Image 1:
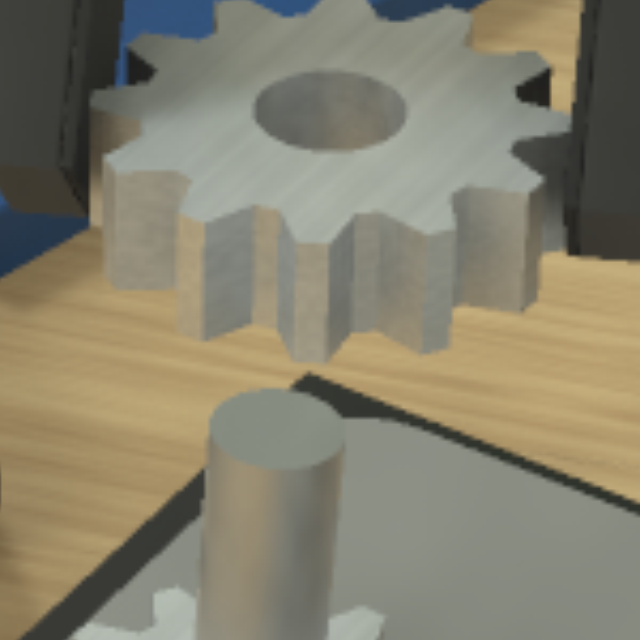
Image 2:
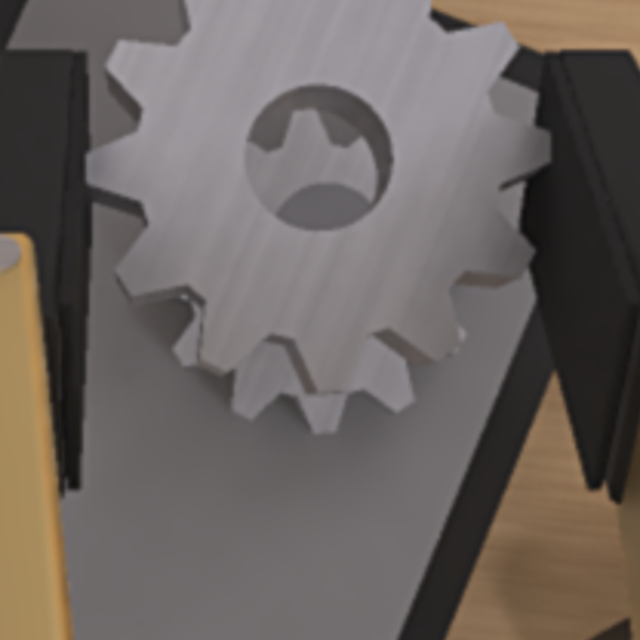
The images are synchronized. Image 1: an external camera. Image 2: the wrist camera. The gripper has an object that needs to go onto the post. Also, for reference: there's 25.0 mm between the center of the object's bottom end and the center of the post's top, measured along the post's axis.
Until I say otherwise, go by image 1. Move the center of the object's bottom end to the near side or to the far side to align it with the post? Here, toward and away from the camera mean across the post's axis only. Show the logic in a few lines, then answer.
Lower end at (326, 228), post at (277, 428)
Gap along the axis ≈ 25.0 mm
Pushed straight on, it lands at (307, 453)
Its miss has a component of 22.4 px to the near side
Scale that way ≈ 6.36 px/mm
Offset = 22.4 / 6.36 = 3.5 mm
So: Far side
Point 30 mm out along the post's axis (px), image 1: (299, 157)
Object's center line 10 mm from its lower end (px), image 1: (329, 133)
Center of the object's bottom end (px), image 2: (307, 177)
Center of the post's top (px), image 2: (327, 239)
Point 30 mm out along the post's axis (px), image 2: (343, 204)
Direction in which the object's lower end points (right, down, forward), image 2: [0.00, 0.14, 0.99]
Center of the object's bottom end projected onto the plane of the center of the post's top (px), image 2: (298, 210)
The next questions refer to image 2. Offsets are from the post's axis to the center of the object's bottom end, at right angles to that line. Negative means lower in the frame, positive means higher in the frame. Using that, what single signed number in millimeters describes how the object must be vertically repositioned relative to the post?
-3.3 mm
